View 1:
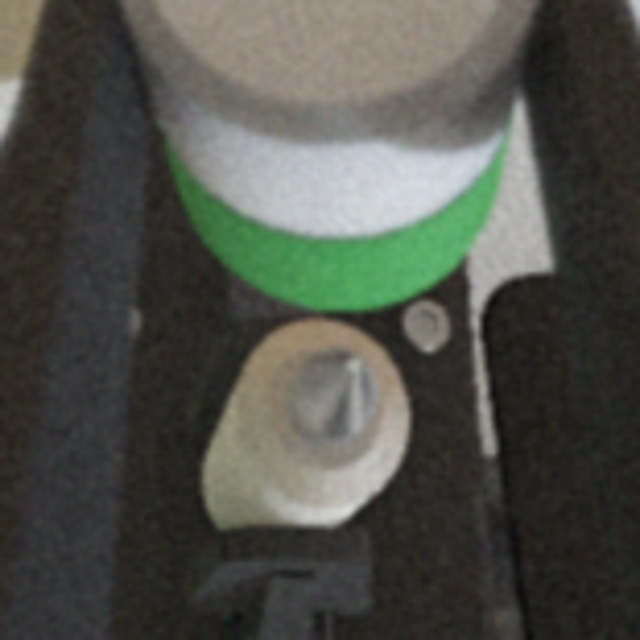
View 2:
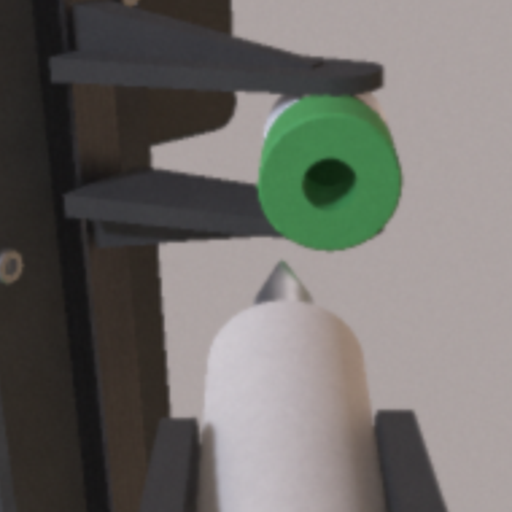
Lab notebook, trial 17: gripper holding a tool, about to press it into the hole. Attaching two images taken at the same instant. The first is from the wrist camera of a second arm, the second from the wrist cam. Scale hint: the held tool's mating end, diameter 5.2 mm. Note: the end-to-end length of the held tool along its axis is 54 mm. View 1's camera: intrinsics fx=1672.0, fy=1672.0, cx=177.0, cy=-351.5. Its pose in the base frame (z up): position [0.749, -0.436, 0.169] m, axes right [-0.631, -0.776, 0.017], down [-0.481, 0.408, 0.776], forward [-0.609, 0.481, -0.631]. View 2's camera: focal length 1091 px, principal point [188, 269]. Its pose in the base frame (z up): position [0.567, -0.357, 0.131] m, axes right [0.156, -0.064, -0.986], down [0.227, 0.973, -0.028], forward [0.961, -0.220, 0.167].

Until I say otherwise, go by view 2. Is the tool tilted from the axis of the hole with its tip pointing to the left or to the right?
left

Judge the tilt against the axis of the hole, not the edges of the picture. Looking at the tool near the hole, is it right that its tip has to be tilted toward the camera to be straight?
No

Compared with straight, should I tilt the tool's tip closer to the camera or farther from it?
Farther from the camera.

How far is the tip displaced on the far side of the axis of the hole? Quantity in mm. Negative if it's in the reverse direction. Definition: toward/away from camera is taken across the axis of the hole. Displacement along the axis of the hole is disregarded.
-0.3

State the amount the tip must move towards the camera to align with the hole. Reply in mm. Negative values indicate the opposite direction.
-0.3
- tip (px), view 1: [355, 365]
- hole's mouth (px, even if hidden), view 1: [336, 141]
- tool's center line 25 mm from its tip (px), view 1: [307, 431]
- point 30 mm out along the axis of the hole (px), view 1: [345, 299]
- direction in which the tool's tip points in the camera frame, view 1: [0.05, -0.55, -0.83]
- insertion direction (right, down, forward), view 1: [-0.10, -0.57, -0.81]
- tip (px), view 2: [282, 264]
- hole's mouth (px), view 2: [329, 184]
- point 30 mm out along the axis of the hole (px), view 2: [336, 282]
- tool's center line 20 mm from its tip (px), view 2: [286, 395]
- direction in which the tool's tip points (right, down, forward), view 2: [0.06, -0.48, 0.88]
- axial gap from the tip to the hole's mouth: 26.2 mm
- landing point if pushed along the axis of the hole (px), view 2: [286, 182]
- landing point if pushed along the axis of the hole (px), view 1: [349, 239]

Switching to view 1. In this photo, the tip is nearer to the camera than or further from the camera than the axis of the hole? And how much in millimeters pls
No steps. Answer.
4.7 mm nearer

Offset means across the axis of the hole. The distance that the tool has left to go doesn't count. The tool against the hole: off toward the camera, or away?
toward the camera
